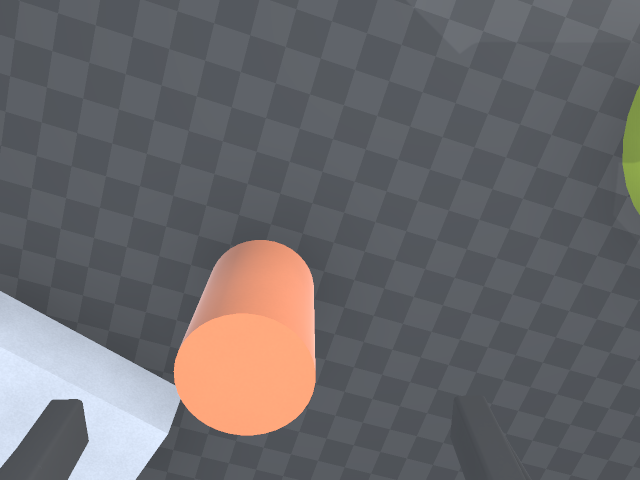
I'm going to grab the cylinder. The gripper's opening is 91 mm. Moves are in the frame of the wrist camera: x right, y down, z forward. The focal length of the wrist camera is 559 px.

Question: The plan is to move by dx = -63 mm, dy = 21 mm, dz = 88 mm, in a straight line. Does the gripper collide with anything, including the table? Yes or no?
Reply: Yes
